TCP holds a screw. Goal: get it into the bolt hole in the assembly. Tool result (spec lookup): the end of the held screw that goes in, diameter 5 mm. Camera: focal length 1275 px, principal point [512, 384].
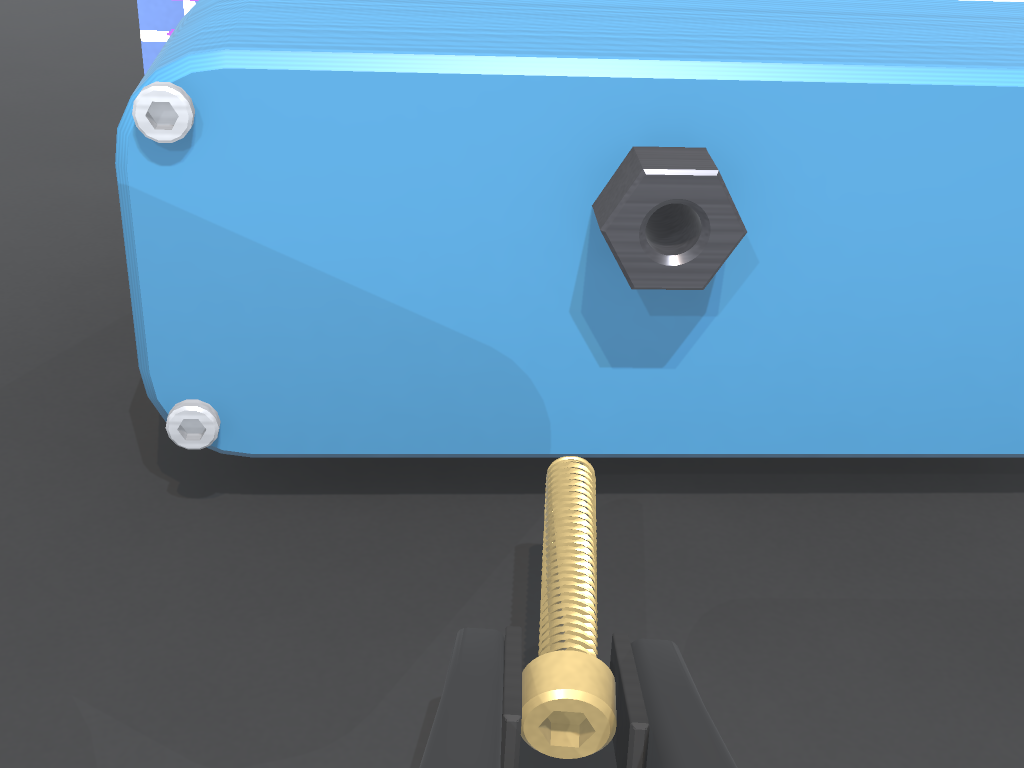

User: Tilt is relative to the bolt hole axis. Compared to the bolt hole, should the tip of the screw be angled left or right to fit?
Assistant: Left.
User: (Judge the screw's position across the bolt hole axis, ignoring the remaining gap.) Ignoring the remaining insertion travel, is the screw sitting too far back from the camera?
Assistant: Yes.
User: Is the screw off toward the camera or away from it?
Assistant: away
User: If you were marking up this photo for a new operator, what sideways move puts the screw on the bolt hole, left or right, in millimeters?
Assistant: Right, 16.4 mm
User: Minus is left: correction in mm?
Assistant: 16.4 mm
